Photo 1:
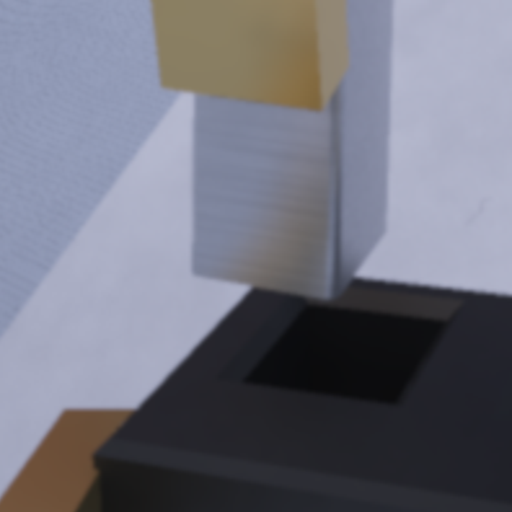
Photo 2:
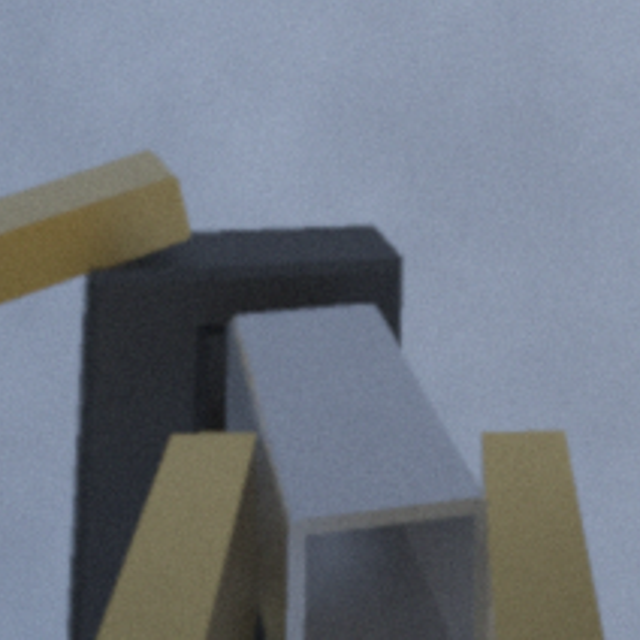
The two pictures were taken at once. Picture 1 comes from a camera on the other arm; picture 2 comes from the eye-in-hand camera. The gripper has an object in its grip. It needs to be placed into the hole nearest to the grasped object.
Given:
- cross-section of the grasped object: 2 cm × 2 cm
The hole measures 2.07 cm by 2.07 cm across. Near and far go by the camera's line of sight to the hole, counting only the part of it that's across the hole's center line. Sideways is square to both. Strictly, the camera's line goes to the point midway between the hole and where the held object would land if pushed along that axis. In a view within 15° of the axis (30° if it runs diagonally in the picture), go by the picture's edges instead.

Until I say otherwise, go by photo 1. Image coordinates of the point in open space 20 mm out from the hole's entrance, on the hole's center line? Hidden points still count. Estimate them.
(339, 191)

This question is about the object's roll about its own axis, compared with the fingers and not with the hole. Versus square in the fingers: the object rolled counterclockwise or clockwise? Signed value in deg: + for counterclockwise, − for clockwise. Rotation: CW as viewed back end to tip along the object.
-1.3

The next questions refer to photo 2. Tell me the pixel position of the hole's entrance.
(283, 413)

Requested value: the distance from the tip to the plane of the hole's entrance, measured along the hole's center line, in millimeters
10.9 mm

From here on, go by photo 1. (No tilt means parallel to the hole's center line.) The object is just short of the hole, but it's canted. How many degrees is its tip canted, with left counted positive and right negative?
+3.8°

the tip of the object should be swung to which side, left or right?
right

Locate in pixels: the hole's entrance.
(346, 337)

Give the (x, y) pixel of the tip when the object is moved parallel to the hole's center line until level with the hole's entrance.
(297, 328)

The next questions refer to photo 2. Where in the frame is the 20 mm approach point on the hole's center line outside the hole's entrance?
(308, 473)

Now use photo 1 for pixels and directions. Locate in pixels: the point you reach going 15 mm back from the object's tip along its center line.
(295, 141)

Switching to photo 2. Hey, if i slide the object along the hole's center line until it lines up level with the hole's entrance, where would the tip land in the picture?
(290, 358)

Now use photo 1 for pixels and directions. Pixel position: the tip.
(293, 249)

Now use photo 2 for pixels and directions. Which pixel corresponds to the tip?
(303, 386)

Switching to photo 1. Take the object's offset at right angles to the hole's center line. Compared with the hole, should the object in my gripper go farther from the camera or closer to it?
It should go closer to the camera.

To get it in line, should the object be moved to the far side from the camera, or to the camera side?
To the camera side, 3.8 mm.

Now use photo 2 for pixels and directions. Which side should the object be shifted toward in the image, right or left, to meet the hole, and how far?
Left, 3.8 mm
